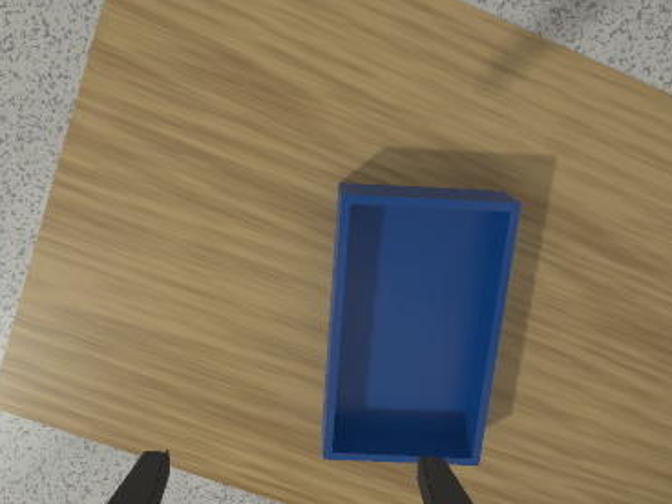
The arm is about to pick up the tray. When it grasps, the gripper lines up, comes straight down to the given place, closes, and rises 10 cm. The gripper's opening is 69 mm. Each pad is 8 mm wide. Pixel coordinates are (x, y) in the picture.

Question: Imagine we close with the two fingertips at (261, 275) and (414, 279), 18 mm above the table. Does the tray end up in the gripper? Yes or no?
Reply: Yes
